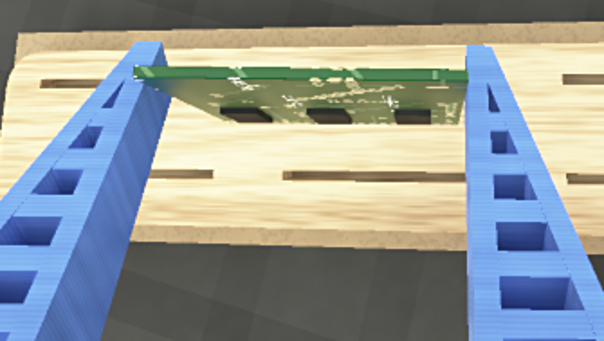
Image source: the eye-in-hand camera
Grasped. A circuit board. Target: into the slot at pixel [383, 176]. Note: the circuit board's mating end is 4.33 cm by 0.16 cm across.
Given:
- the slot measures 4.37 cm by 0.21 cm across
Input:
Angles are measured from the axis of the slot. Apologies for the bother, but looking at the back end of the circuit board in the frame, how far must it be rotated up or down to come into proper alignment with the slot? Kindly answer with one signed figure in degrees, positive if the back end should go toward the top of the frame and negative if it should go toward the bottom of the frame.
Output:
-5°
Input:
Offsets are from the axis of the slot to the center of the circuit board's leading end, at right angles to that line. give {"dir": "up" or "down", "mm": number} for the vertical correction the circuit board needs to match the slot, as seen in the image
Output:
{"dir": "down", "mm": 12.3}
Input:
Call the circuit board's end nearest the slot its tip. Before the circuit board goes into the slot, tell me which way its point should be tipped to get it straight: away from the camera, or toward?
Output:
Toward
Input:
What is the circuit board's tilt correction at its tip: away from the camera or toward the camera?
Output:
The tip needs 13° toward the camera.
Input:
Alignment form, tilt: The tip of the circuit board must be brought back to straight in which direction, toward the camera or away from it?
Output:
The tip must be brought back 13° toward the camera.
